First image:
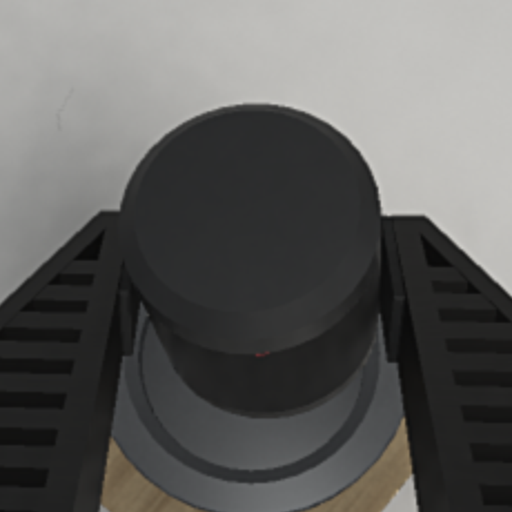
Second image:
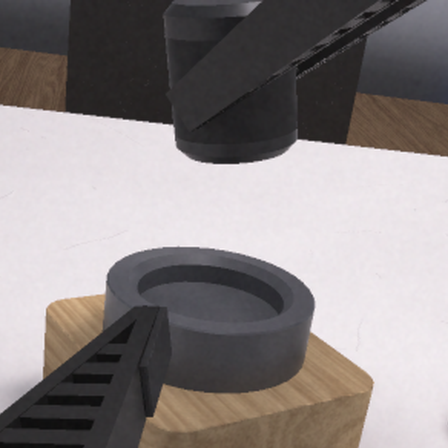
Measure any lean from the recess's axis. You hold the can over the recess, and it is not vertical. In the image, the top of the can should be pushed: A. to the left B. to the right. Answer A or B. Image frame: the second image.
B
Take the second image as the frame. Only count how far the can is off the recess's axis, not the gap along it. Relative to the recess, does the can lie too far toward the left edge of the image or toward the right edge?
It lies too far toward the right edge.
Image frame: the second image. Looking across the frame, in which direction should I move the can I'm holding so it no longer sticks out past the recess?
To the left.
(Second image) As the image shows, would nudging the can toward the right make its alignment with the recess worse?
Yes
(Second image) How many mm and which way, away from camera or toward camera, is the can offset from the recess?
3.3 mm away from the camera.
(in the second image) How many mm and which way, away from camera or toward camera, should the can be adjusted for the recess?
3.3 mm toward the camera.
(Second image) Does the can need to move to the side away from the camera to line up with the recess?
No
